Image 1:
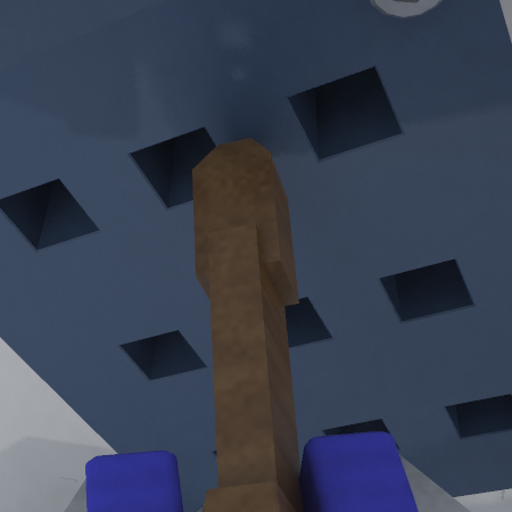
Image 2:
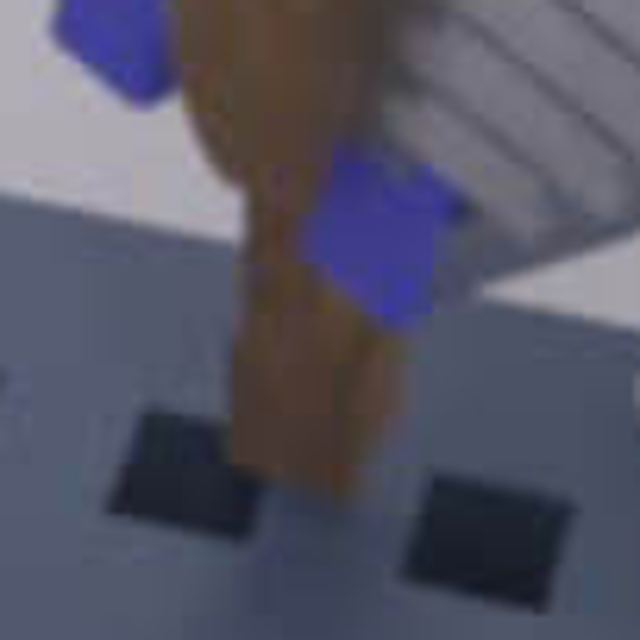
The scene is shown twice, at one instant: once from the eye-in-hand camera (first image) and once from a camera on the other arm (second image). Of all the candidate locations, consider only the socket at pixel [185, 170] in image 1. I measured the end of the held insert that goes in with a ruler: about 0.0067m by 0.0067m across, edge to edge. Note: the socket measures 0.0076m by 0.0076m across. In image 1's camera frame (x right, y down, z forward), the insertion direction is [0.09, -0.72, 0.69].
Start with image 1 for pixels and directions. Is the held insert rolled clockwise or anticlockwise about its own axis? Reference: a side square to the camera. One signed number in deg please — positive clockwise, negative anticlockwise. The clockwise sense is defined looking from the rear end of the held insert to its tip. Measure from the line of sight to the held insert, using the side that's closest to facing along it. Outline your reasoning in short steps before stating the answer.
Across its tip, its midline runs from (222, 155) to (255, 148)
Square to the camera, that would run from (221, 153) to (255, 150)
So it's rolled about 13° anticlockwise
So: -13
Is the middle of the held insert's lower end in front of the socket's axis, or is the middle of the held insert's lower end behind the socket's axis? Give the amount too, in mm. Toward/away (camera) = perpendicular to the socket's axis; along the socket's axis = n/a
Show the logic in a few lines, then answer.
Image 1: tip at (238, 151), socket at (185, 170)
Image 2: tip at (312, 467), socket at (195, 472)
Let g be the gap along the axis, d the offset away from image 1's camera, and s the offset to the right in image 1
s ≈ 4.7 mm
In image 1 it looks -2.1 mm out along the axis: 0.67 g + 0.74 d - 0.03 s = -2.1
In image 2 it looks 0.5 mm out along the axis: 0.64 g - 0.57 d - 0.51 s = 0.5
Solving: g = 1.2 mm, d = -3.7 mm
So: 3.7 mm in front
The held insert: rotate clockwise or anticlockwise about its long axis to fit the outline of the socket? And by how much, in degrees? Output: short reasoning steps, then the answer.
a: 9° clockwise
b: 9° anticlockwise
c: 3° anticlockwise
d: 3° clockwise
Across its tip, its midline runs from (222, 155) to (255, 148)
Matched to the socket, that would run from (223, 157) to (254, 146)
So it's rolled about 9° clockwise
So: b
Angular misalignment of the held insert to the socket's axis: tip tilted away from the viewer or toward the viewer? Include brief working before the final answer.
Tip at (238, 151)
30 mm back along its center line: (262, 481)
If it were straight, that would be at (228, 451)
The difference has a component of 33.9 px away from the viewer
At about 7.57 px/mm, that's 33.9 / 7.57 = 4.5 mm
Its rear end leans asin(4.5 / 30) = 9° that way, so its tip points toward the viewer
So: Toward
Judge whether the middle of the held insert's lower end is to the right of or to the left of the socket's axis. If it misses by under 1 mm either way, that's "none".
Right
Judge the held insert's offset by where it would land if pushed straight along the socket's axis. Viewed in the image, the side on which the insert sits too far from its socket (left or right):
Right
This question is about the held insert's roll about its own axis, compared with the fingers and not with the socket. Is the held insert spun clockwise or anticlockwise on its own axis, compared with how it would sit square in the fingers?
Anticlockwise
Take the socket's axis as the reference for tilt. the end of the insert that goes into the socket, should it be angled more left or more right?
right
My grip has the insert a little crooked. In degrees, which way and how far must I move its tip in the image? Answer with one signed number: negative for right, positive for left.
-5°
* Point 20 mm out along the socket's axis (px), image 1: (168, 342)
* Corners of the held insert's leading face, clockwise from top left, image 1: (217, 145), (250, 137), (259, 158), (226, 165)
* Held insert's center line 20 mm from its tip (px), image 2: (320, 248)
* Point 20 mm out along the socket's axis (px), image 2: (207, 199)
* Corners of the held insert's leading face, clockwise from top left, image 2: (297, 435), (350, 455), (327, 501), (273, 480)
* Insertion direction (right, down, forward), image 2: [0.01, 0.59, 0.81]
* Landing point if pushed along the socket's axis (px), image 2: (310, 483)
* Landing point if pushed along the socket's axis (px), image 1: (239, 143)
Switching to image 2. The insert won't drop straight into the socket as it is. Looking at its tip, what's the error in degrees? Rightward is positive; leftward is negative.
+2°
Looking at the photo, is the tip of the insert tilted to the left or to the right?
To the right.
